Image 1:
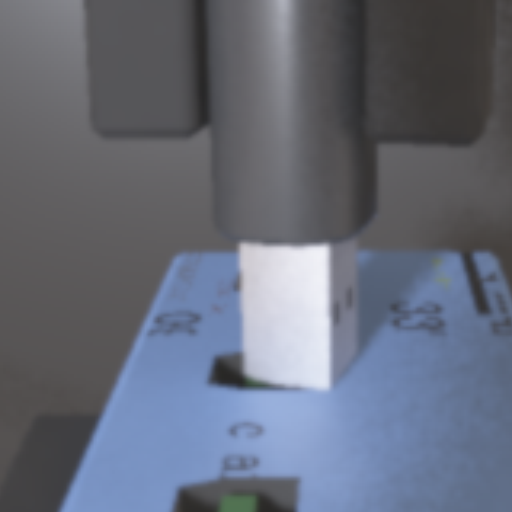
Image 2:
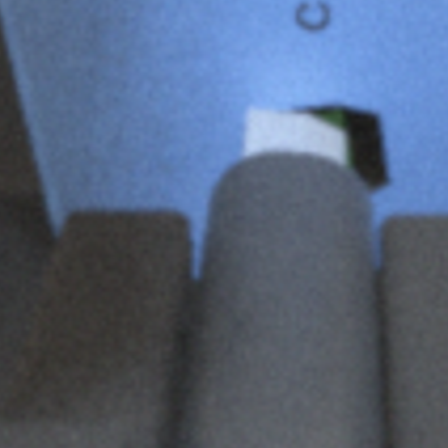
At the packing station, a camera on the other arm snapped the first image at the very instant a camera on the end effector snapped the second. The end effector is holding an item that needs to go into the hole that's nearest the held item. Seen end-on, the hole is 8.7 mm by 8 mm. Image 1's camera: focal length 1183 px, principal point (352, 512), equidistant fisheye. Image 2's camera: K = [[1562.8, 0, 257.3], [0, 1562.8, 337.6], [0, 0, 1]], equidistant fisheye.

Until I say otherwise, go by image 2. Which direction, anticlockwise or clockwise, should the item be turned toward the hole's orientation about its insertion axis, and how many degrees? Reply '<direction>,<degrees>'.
anticlockwise,15.3

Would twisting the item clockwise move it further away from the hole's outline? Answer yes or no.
Yes

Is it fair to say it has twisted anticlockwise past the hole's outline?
No

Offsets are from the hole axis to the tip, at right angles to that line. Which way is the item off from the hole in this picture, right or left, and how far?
Left, 3.2 mm
